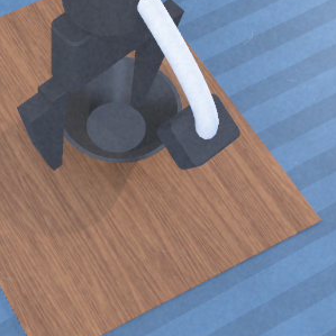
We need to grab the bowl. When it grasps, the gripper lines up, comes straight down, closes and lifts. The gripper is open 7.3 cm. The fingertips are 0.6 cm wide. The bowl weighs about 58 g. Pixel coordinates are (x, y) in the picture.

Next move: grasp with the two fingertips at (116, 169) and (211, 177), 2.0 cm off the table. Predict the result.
A finger hits the bowl on the way in.
